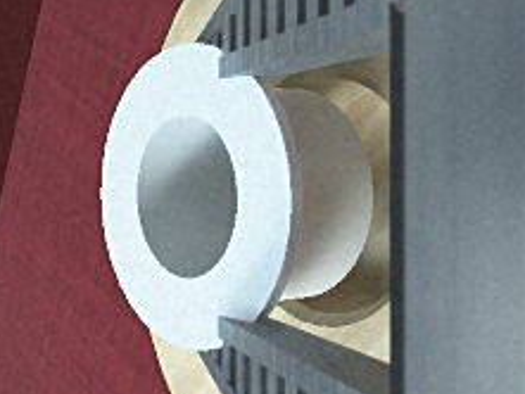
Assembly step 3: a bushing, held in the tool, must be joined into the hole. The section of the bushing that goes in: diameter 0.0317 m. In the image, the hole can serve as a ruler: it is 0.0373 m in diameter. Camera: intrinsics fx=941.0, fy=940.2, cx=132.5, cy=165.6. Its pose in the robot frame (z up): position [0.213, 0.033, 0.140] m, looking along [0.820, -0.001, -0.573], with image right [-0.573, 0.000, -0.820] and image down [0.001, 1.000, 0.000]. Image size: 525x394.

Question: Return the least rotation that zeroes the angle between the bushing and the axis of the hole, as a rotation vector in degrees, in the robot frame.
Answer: [0, 0, 0]
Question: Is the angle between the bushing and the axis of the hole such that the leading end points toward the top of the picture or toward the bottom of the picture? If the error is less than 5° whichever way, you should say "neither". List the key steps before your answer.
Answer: Leading end at (292, 193)
20 mm back along its center line: (189, 196)
If it were straight, that would be at (189, 195)
The difference has a component of 0.7 px toward the bottom of the picture
At about 7.1 px/mm, that's 0.7 / 7.1 = 0.1 mm
Its rear end leans asin(0.1 / 20) = 0° that way
Answer: neither
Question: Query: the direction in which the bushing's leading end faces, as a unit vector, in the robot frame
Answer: [-0.01, -0.01, -1.00]
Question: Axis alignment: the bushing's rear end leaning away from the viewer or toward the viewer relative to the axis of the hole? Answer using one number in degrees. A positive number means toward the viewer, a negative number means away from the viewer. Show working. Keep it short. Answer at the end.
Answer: Leading end at (292, 193)
20 mm back along its center line: (189, 196)
If it were straight, that would be at (189, 195)
The difference has a component of 0.7 px away from the viewer
At about 4.42 px/mm, that's 0.7 / 4.42 = 0.2 mm
Its rear end leans asin(0.2 / 20) = 1° that way, so its leading end points toward the viewer
Answer: -1
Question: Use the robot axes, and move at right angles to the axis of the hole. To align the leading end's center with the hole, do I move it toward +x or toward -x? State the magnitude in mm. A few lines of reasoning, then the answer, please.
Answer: Move toward the bottom of the picture ≈ 0.6 mm, along [-0.04, 1.00, 0.00]
Move away from the viewer ≈ 1.1 mm, along [1.00, 0.04, 0.00]
x: 0.6 × -0.04 + 1.1 × 1.0 = 1.1 mm
Answer: 1.1 mm +x
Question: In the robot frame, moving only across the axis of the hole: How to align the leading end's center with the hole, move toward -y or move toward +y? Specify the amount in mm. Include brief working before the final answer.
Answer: Move toward the bottom of the picture ≈ 0.6 mm, along [-0.04, 1.00, 0.00]
Move away from the viewer ≈ 1.1 mm, along [1.00, 0.04, 0.00]
y: 0.6 × 1.0 + 1.1 × 0.04 = 0.6 mm
Answer: 0.6 mm +y
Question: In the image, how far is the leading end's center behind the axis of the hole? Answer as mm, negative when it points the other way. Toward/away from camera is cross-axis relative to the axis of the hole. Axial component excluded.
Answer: -1.1
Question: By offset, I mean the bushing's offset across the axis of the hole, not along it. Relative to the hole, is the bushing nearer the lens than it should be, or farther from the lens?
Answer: Nearer
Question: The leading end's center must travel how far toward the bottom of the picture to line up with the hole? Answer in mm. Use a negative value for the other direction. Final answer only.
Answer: 0.6
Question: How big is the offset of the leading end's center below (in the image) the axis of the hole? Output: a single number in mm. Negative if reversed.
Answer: -0.6
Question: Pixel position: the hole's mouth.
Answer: (318, 196)
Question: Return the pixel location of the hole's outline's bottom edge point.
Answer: (321, 314)
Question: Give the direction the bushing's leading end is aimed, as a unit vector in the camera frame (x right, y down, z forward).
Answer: [0.82, -0.01, 0.57]
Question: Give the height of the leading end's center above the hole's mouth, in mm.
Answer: 6.7
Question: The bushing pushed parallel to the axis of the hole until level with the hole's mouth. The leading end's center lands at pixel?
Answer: (323, 192)
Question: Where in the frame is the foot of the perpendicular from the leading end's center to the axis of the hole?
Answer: (287, 196)
